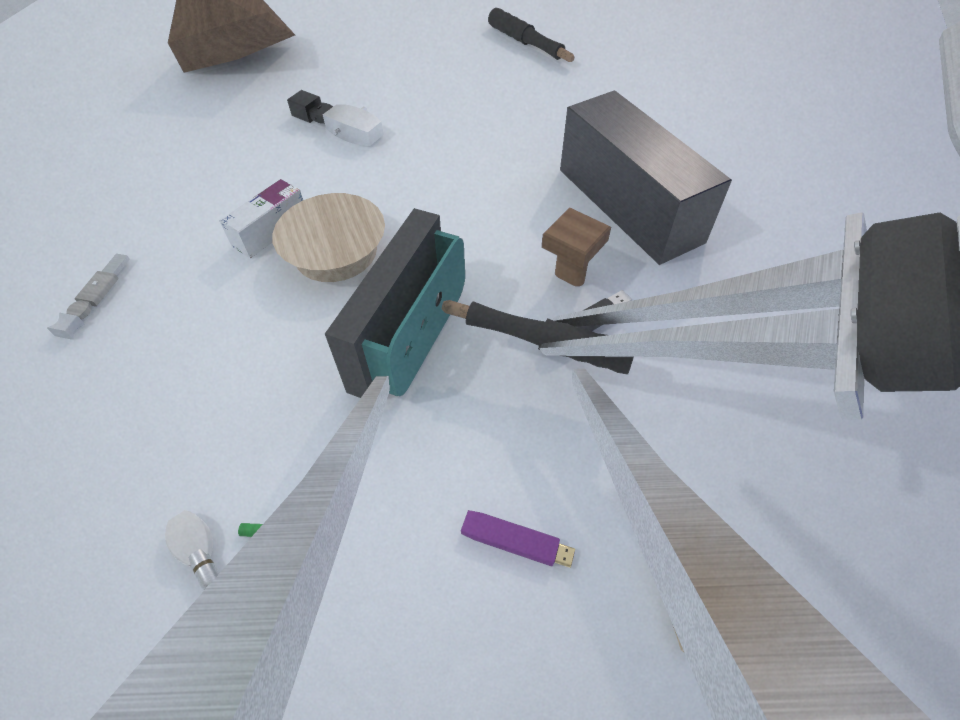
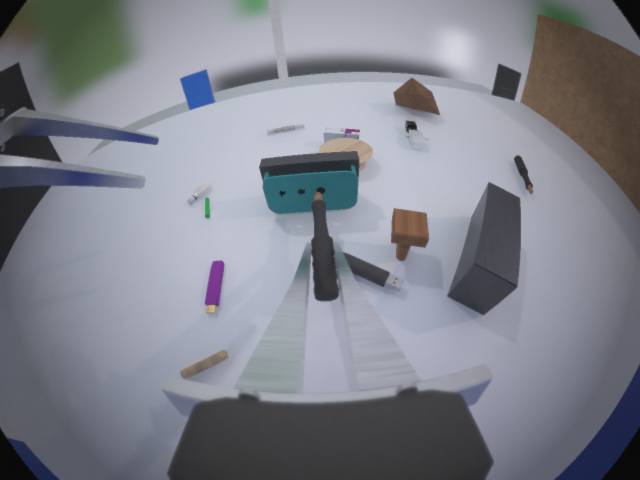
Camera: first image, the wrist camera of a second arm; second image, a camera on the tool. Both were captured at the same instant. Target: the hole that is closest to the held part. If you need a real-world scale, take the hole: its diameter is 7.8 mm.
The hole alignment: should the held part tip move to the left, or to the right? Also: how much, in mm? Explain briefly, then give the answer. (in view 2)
Tip at [317, 193], hole at [320, 190]
Gap along the axis ≈ 3.9 mm
Pushed straight in, it lands at [317, 191]
Its miss has a component of 3.3 px to the left
Scale that way ≈ 1.15 px/mm
Offset = 3.3 / 1.15 = 2.9 mm
Final answer: Right, 2.9 mm
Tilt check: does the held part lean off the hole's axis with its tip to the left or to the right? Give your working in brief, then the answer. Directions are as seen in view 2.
Tip at [317, 193]
50 mm back along its center line: [321, 239]
If it were straight, that would be at [319, 239]
The difference has a component of 2.3 px to the right
At about 1.4 px/mm, that's 2.3 / 1.4 = 1.6 mm
Its rear end leans asin(1.6 / 50) = 2° that way, so its tip points to the left
Final answer: Left
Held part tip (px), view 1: [443, 305]
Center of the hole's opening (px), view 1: [438, 299]
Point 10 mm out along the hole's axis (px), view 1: [456, 304]
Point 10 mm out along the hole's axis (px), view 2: [321, 198]
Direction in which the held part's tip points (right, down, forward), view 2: [-0.06, -0.76, 0.64]
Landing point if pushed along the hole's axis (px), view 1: [436, 303]
